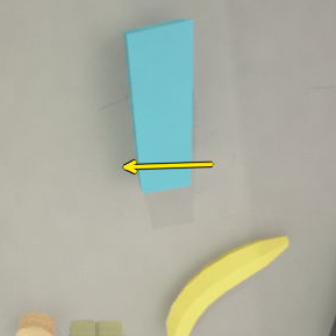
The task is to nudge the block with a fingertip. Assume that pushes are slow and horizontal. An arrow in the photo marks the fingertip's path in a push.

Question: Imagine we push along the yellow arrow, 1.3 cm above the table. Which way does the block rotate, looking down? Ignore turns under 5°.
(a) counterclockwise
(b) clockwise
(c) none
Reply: b
